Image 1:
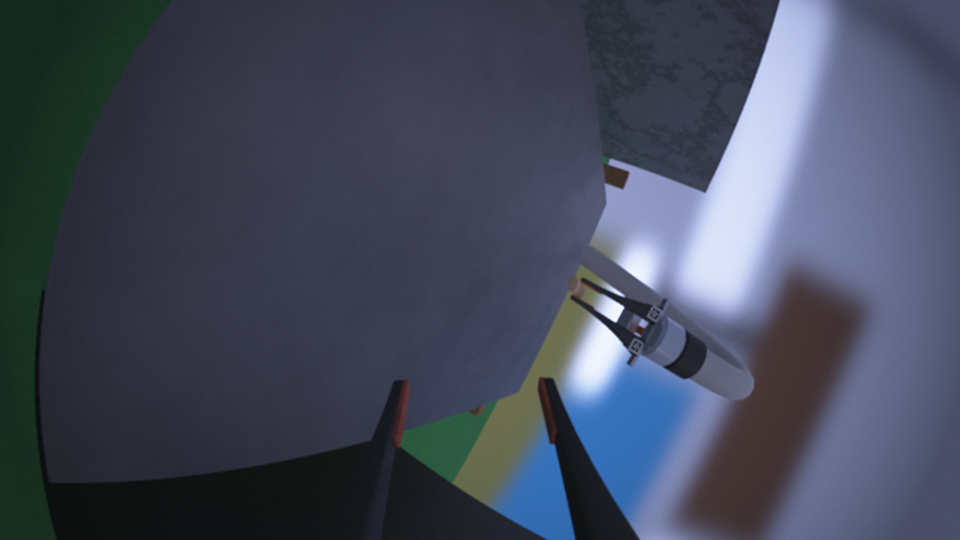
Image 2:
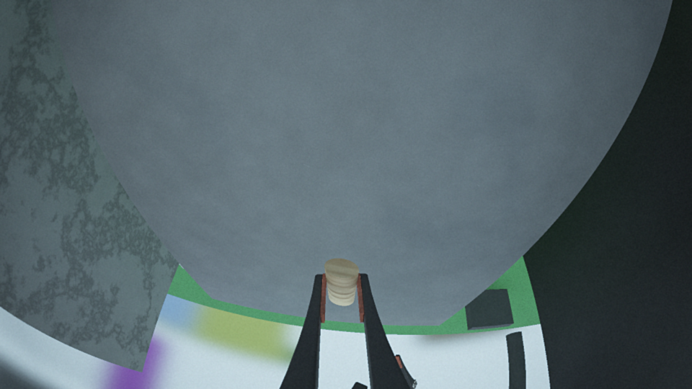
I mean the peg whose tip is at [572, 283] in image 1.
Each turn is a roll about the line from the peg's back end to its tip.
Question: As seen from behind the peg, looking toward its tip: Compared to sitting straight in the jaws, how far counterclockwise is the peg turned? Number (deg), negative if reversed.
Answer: -13
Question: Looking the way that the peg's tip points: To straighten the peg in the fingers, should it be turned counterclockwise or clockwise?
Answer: Counterclockwise
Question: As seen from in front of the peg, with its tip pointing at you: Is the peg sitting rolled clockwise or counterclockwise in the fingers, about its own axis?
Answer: Counterclockwise
